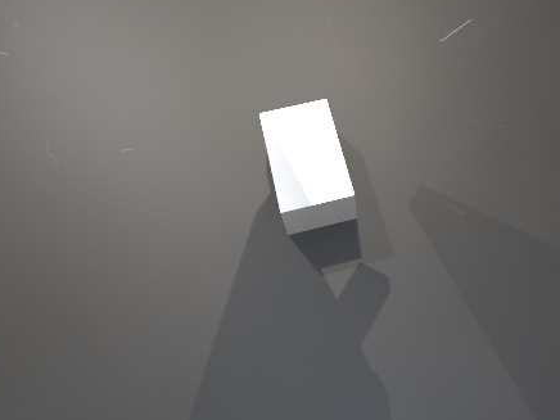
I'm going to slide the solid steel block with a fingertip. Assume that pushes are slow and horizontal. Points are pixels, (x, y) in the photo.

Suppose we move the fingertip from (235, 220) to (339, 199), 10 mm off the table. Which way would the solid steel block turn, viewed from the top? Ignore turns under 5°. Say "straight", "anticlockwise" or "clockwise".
anticlockwise
